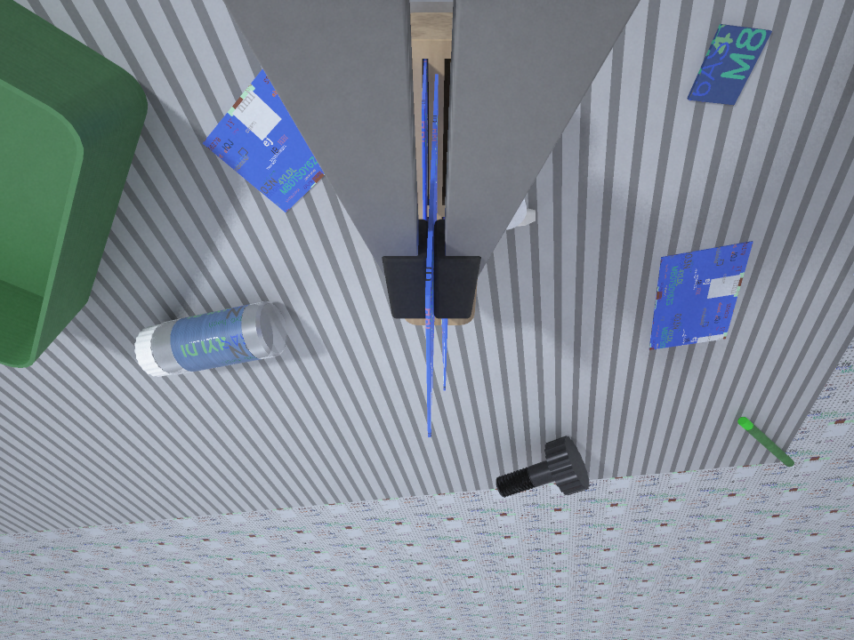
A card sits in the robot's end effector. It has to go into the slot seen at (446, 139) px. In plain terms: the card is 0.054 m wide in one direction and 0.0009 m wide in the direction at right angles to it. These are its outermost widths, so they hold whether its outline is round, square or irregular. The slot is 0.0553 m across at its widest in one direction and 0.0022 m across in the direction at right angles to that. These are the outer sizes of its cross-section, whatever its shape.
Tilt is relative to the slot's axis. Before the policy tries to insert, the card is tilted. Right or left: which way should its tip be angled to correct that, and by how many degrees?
Left, 2 degrees

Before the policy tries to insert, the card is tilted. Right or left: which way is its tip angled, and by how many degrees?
Right, 2 degrees

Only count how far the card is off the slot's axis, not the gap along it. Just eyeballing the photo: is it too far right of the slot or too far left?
It's too far left.

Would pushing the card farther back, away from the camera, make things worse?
No

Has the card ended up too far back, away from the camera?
No

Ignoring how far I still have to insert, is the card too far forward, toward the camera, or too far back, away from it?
It's too far forward.

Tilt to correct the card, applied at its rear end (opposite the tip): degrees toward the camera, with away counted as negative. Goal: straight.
9°

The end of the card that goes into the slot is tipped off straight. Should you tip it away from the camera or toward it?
away

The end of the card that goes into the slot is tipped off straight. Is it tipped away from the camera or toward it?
toward
